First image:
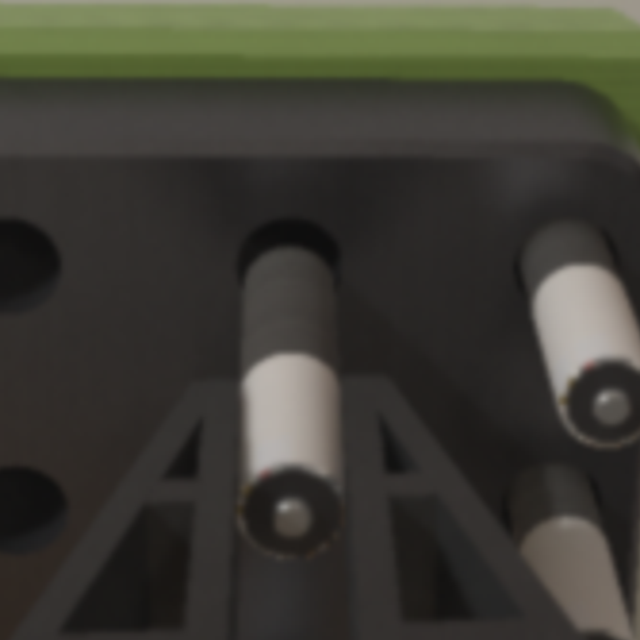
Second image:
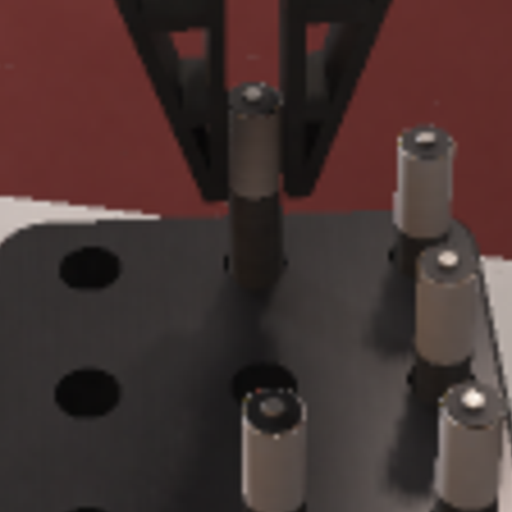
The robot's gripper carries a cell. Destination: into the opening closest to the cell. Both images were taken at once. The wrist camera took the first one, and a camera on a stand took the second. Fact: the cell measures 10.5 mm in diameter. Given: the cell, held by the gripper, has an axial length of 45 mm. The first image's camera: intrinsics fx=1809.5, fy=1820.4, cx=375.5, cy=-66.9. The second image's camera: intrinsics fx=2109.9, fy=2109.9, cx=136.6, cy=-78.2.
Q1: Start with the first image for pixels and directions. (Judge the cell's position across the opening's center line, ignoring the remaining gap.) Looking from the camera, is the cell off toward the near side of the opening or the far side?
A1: Far side

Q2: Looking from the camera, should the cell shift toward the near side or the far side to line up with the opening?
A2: Near side
